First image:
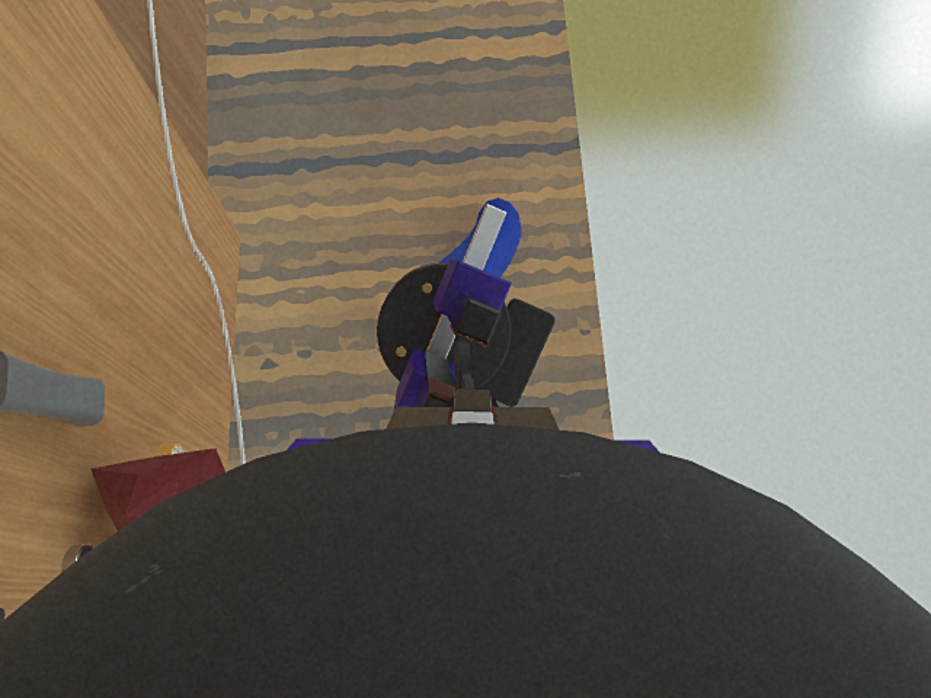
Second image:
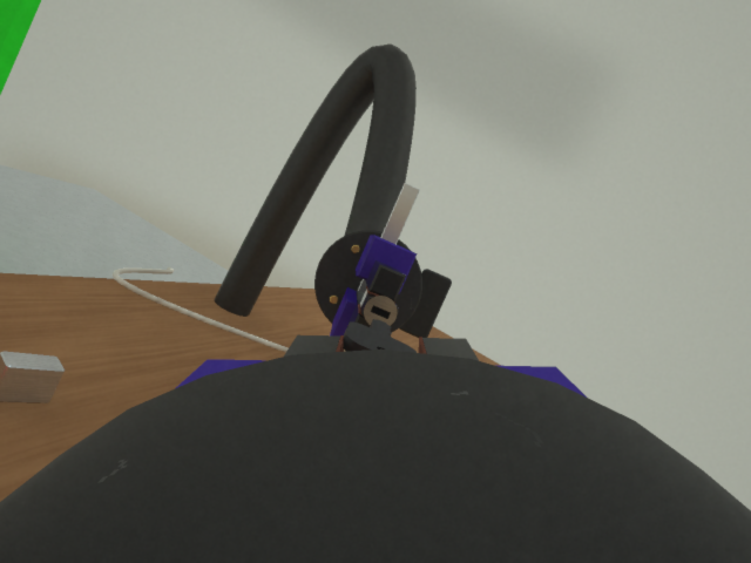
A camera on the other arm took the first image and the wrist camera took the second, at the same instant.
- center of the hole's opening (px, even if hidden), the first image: (472, 415)
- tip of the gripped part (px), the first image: (469, 392)
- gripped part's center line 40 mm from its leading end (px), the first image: (460, 368)
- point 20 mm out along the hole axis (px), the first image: (472, 395)
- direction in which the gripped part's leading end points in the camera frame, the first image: [0.08, 0.14, -0.99]
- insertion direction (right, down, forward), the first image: [-0.01, 0.17, -0.99]
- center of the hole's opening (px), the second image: (380, 312)
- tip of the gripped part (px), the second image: (381, 324)
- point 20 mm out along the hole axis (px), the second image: (383, 320)
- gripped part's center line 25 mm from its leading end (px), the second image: (380, 344)
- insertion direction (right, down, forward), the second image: [-0.04, -0.08, 1.00]
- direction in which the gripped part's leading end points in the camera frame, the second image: [0.02, -0.15, 0.99]
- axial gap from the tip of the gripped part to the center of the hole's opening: 28.0 mm
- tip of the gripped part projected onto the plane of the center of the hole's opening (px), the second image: (377, 313)
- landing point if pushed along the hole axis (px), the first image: (469, 419)

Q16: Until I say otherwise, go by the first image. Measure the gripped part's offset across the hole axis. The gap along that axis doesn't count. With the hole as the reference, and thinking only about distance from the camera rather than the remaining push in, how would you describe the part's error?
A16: Further from the camera than the target

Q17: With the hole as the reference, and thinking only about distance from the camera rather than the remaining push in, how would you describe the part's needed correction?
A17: Closer to the camera

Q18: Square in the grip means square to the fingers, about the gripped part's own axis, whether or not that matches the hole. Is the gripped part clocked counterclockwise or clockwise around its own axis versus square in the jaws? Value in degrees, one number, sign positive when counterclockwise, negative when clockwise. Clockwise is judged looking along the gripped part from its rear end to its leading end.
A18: -23.4

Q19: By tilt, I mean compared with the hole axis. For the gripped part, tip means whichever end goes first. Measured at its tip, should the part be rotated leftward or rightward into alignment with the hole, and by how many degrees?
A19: Leftward, 5.0°

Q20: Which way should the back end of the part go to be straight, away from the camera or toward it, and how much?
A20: Toward the camera, 1.6 degrees.

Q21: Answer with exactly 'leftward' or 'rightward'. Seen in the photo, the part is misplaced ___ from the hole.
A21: leftward

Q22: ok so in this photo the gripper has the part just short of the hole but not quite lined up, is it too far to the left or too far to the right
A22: too far to the left
